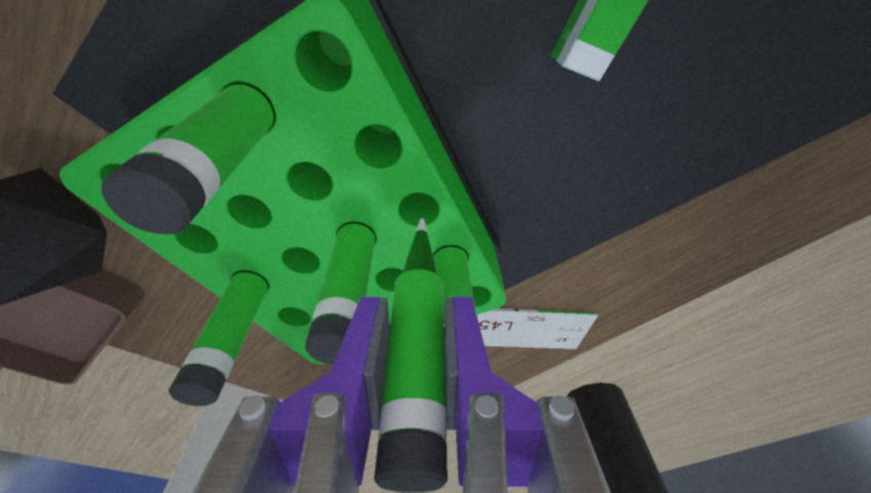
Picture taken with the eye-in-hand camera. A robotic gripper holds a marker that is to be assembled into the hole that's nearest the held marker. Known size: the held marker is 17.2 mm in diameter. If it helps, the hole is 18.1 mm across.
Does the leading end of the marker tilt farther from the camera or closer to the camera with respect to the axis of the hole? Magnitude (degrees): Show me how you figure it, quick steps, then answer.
If it were straight, the marker would be seen about 37° from end-on
It's seen about 40° from end-on
Its tail end leans 40 - 37 = 3° farther from the camera, so its leading end points closer to the camera
Answer: 3° closer
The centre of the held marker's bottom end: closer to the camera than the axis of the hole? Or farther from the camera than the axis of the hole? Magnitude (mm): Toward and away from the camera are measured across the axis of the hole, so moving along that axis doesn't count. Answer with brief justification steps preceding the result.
Leading end at (422, 220), hole at (418, 210)
Gap along the axis ≈ 5.5 mm
Pushed straight in, it lands at (422, 212)
Its miss has a component of 1.7 px farther from the camera
Scale that way ≈ 1.87 px/mm
Offset = 1.7 / 1.87 = 0.9 mm
Answer: 0.9 mm farther
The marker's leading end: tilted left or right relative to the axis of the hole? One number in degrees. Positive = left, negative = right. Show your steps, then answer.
Leading end at (422, 220)
50 mm back along its center line: (417, 318)
If it were straight, that would be at (421, 313)
The difference has a component of 4.0 px left
At about 3.11 px/mm, that's 4.0 / 3.11 = 1.3 mm
Its tail end leans asin(1.3 / 50) = 1° that way, so its leading end points right
Answer: -1
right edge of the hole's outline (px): (439, 211)
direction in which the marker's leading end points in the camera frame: [0.00, -0.70, 0.72]
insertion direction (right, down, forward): [-0.03, -0.66, 0.75]
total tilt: 3°
